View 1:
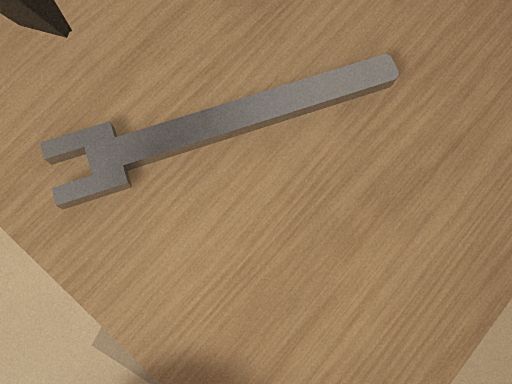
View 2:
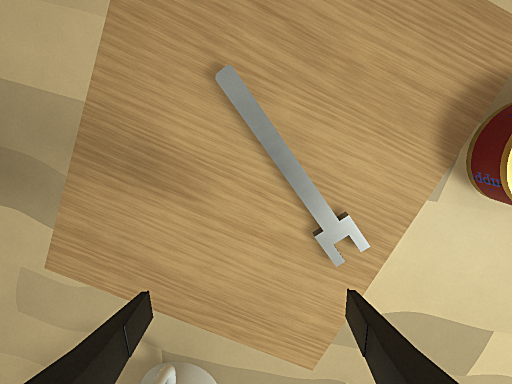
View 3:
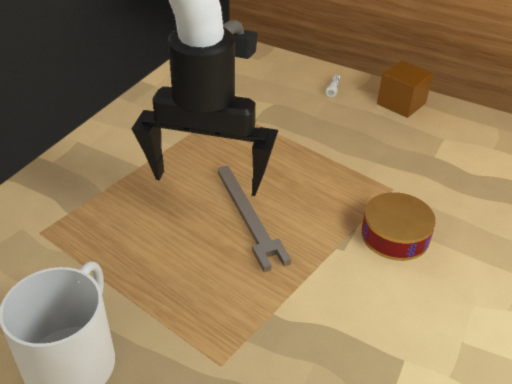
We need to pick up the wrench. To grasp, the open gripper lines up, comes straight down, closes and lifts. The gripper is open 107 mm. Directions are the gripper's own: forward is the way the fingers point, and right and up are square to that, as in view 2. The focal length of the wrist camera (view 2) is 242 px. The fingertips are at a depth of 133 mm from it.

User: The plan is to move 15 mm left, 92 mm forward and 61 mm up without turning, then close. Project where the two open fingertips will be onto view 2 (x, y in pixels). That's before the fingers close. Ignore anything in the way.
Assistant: (172, 169) and (297, 166)

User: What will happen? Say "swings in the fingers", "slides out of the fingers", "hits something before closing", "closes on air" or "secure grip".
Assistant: hits something before closing
